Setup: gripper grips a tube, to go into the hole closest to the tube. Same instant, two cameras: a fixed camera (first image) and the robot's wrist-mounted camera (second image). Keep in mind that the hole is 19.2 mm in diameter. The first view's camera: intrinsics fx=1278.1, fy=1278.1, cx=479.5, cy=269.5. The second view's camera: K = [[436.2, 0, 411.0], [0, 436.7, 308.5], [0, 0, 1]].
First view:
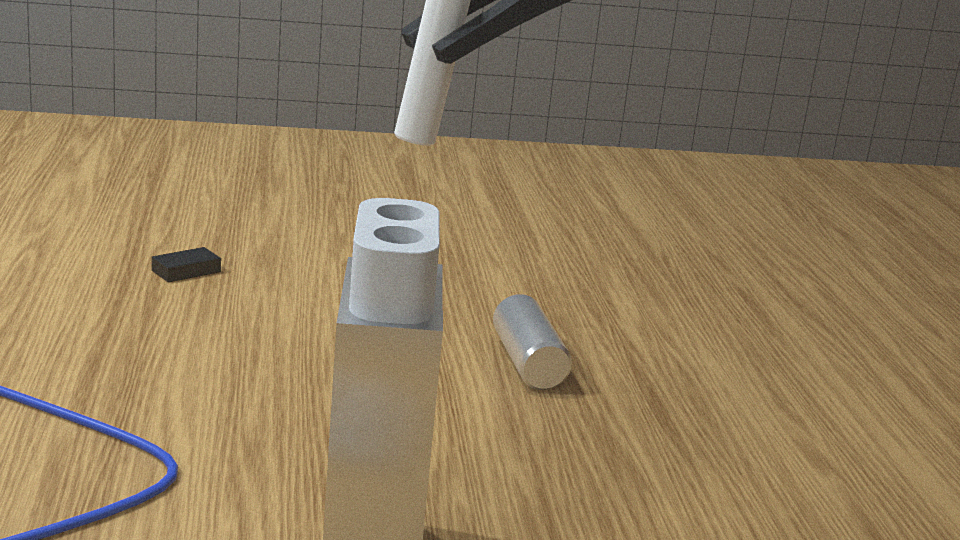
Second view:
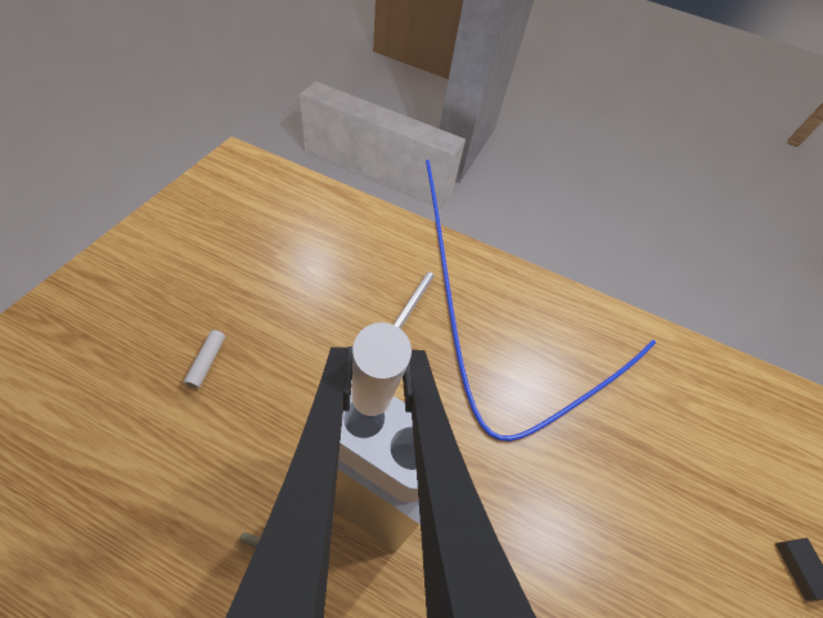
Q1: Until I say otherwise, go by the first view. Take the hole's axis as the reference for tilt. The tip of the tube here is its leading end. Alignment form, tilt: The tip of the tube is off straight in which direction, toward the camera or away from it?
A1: The tip is off straight by 6° toward the camera.
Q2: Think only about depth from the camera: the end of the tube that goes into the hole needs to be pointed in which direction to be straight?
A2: Away from the camera
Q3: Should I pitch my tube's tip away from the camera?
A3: Yes.
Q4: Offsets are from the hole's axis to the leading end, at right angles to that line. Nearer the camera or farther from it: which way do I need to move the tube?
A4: Nearer the camera.
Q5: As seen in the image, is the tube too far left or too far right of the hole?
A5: Too far right
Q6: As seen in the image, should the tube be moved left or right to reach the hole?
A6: Left
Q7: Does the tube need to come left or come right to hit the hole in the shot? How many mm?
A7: Left, 2.9 mm
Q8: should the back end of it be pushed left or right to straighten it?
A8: left
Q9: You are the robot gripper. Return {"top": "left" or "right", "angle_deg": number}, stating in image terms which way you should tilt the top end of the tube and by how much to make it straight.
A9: {"top": "left", "angle_deg": 9}
